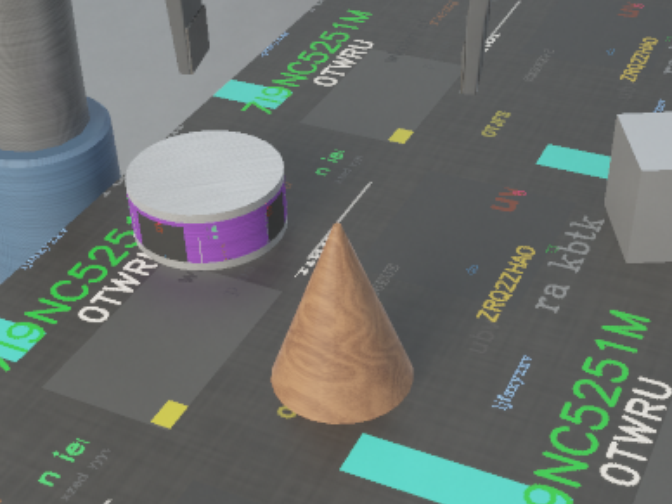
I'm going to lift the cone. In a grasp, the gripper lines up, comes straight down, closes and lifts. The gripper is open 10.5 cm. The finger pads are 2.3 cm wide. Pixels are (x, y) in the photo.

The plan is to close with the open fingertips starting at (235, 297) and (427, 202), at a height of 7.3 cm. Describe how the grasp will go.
It's held firmly, and lifts cleanly.
